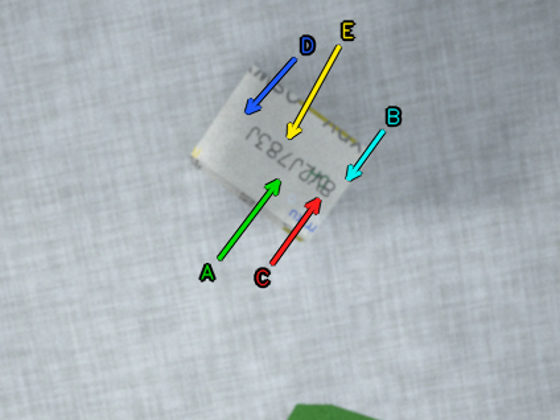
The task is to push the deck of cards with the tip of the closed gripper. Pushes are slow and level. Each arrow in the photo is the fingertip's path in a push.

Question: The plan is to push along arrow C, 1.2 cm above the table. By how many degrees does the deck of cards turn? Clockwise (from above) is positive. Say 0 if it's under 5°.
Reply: -25
